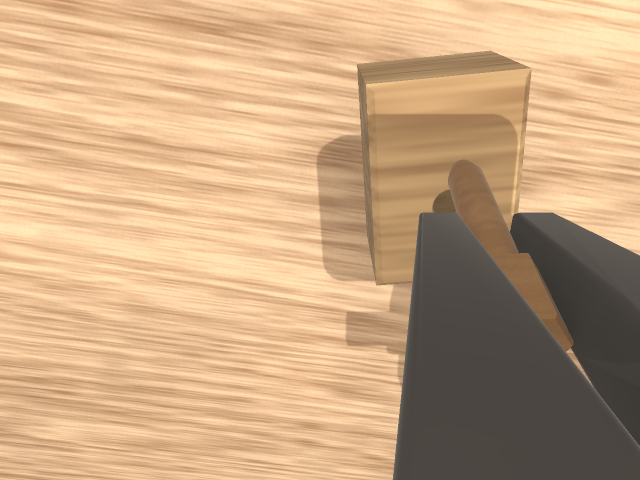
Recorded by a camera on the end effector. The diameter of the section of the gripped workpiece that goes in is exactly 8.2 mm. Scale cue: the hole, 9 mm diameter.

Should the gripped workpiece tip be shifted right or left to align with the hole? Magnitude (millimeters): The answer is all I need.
left, 0.3 mm

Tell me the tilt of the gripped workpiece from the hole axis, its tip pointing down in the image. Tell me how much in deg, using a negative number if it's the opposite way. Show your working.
Tip at [462, 170]
30 mm back along its center line: [488, 240]
If it were straight, that would be at [503, 225]
The difference has a component of 15.2 px down in the image
At about 4.89 px/mm, that's 15.2 / 4.89 = 3.1 mm
Its rear end leans asin(3.1 / 30) = 6° that way, so its tip points up in the image
So: -6

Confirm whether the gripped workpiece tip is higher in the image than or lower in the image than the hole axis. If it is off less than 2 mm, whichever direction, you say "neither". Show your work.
Tip at [462, 170], hole at [450, 206]
Gap along the axis ≈ 5.2 mm
Pushed straight in, it lands at [457, 163]
Its miss has a component of 43.1 px up in the image
Scale that way ≈ 3.76 px/mm
Offset = 43.1 / 3.76 = 11.5 mm
So: higher
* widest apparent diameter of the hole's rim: 36 px
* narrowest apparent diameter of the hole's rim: 31 px
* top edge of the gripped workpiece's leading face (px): [464, 159]
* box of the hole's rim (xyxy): [433, 190, 468, 222]
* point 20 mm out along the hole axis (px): [471, 242]
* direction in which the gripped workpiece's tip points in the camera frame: [0.07, -0.55, 0.83]
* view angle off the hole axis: 27°
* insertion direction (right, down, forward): [0.00, -0.46, 0.89]
